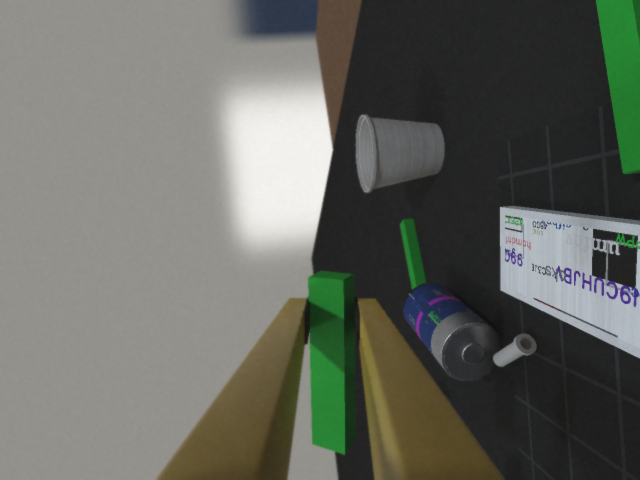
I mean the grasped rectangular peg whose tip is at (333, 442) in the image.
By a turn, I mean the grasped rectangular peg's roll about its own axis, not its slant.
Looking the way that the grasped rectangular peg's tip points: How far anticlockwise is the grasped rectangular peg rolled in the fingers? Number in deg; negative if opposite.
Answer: -25.5
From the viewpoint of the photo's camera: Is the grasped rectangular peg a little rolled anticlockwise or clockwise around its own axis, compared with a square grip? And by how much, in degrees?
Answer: Clockwise, 25.5°
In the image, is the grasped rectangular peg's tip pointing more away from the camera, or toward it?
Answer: Away
